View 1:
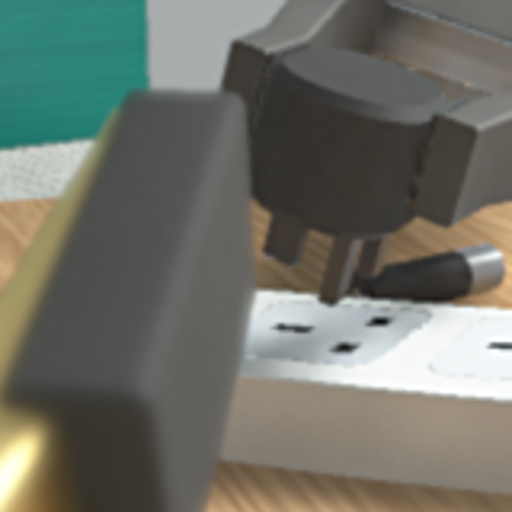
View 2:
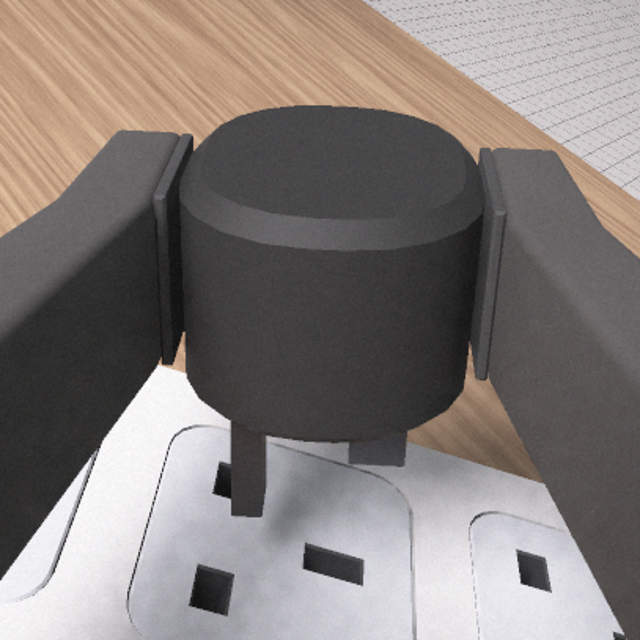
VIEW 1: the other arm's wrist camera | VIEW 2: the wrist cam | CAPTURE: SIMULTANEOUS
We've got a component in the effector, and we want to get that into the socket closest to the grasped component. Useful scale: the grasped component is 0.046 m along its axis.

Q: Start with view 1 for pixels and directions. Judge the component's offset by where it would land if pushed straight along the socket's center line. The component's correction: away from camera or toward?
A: Away from the camera.
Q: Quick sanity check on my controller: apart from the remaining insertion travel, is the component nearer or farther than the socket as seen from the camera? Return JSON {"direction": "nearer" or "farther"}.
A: {"direction": "nearer"}
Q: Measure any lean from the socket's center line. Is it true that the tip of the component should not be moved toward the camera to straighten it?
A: No
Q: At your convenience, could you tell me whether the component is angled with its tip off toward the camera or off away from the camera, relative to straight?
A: Away
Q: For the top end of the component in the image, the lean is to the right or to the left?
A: right
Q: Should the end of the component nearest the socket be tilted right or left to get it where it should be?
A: right
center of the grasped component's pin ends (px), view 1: x=310, y=271
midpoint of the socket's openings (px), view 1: x=322, y=331
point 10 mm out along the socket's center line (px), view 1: x=321, y=288
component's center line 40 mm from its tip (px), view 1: x=356, y=102
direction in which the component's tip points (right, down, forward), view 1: [-0.27, 0.94, 0.20]
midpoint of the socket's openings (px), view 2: x=285, y=550
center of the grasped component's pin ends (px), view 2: x=323, y=456
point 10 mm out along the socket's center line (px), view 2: x=307, y=501
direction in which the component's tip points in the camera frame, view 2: [-0.04, 0.88, 0.47]
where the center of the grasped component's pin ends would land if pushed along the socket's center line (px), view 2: x=291, y=528
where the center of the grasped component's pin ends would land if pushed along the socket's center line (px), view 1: x=312, y=336
